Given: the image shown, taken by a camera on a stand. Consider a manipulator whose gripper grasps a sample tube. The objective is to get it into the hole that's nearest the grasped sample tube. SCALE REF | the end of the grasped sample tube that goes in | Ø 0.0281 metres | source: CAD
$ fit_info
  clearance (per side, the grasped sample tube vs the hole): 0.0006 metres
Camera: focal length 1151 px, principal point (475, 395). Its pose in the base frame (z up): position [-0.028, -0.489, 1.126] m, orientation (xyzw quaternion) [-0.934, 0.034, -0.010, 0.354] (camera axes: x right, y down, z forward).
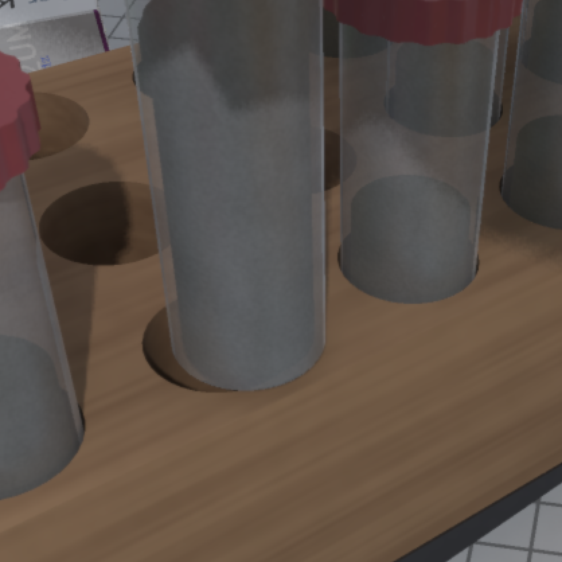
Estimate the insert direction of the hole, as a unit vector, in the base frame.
[-0.09, -0.06, -0.99]
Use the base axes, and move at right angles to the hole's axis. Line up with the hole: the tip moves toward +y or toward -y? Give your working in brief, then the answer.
Move to the right ≈ -4.9 mm, along [0.99, 0.13, -0.10]
Move further from the camera ≈ 3.5 mm, along [-0.13, 0.99, -0.05]
y: -4.9 × 0.13 + 3.5 × 0.99 = 2.8 mm
=> +y
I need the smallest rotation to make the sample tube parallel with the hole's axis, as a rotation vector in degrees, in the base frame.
[0, 0, 0]
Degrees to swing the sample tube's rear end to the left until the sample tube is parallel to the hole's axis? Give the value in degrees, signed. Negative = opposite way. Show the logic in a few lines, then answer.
Tip at (249, 341)
50 mm back along its center line: (232, 102)
If it were straight, that would be at (230, 101)
The difference has a component of 1.8 px to the right
At about 6.58 px/mm, that's 1.8 / 6.58 = 0.3 mm
Its rear end leans asin(0.3 / 50) = 0° that way
=> 0
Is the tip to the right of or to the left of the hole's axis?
Right
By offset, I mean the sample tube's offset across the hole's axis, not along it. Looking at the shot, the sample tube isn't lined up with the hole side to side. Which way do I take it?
Left
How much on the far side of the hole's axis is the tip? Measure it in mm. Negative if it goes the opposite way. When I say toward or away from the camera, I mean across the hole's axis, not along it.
-3.5
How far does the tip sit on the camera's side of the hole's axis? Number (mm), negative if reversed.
3.5
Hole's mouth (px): (222, 338)
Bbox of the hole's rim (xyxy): [142, 288, 301, 392]
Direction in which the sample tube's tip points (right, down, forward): [-0.08, 0.71, 0.70]
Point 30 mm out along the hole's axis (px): (209, 206)
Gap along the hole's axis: 1.9 mm
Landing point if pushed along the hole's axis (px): (250, 348)
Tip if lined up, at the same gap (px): (221, 330)
